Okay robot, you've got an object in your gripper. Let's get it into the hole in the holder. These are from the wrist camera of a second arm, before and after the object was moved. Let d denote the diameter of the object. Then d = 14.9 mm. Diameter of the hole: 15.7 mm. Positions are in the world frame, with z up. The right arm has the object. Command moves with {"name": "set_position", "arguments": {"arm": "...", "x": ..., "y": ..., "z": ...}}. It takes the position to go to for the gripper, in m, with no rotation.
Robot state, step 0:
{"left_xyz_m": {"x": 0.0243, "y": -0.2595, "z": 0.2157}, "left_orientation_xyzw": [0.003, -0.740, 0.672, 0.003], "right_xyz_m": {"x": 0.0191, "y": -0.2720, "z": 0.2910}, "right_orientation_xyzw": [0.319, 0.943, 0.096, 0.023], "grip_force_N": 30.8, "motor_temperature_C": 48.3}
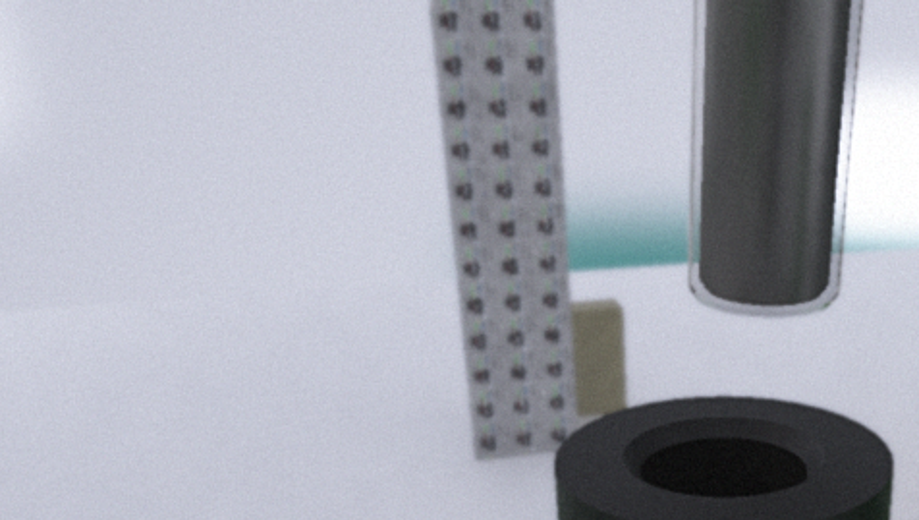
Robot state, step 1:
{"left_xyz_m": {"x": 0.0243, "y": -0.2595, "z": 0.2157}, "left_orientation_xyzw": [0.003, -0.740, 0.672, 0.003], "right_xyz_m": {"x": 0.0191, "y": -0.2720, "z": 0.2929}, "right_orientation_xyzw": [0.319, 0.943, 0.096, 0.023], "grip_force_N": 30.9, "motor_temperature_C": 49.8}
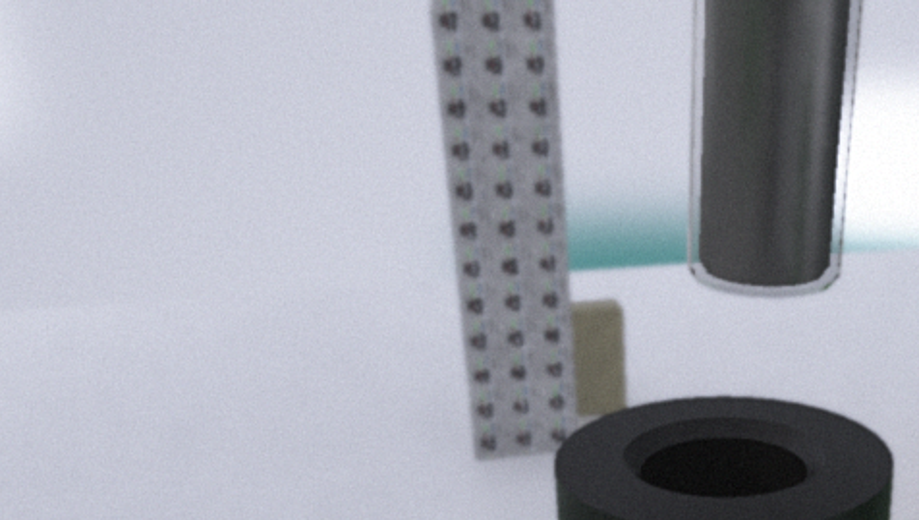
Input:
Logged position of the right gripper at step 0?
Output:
{"x": 0.0191, "y": -0.2720, "z": 0.2910}

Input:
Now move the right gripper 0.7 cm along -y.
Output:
{"name": "set_position", "arguments": {"arm": "right", "x": 0.0191, "y": -0.2790, "z": 0.2929}}
